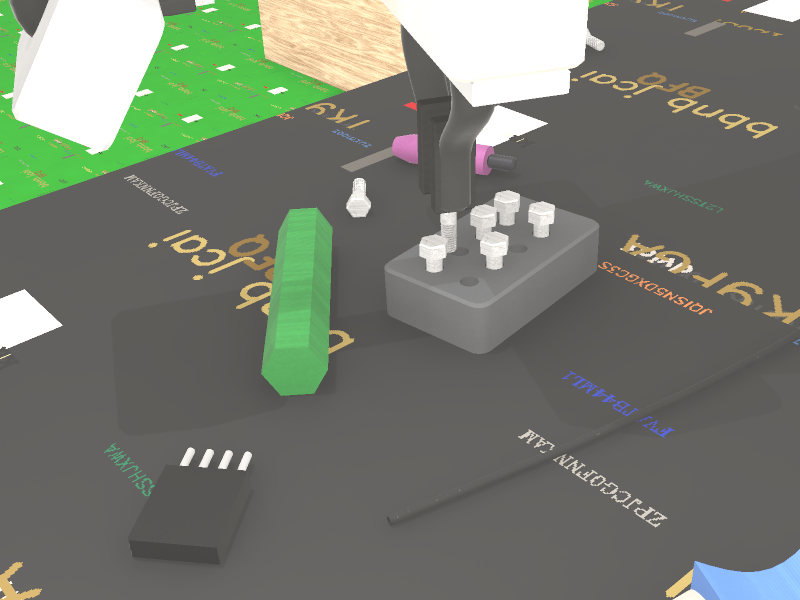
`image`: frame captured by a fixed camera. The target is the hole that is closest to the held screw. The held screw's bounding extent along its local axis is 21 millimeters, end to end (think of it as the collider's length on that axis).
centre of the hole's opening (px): (459, 251)
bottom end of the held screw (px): (448, 248)
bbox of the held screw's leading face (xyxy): [441, 244, 456, 252]
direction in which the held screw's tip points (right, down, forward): [0.03, 0.83, 0.55]
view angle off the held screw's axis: 59°
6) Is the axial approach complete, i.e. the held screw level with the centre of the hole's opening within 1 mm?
yes
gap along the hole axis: 0 mm
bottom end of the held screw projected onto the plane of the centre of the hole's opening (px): (448, 249)
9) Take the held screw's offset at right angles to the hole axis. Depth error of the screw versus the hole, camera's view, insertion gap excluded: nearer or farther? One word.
farther
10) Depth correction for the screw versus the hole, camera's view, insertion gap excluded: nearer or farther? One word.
nearer
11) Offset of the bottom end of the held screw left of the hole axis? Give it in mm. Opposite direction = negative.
3
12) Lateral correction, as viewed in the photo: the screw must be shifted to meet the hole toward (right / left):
Right
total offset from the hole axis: 4 mm
